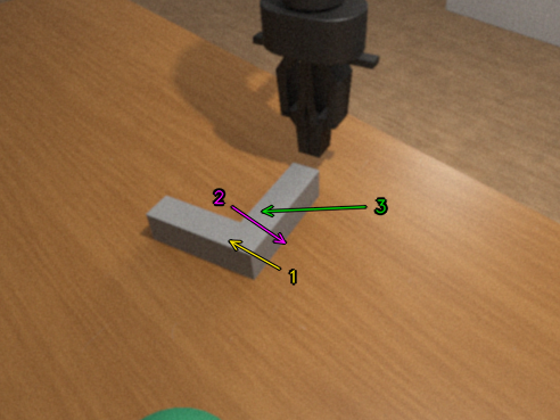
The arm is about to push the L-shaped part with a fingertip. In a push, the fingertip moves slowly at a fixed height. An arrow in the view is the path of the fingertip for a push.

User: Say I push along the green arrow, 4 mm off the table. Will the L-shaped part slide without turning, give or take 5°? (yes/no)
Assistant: no
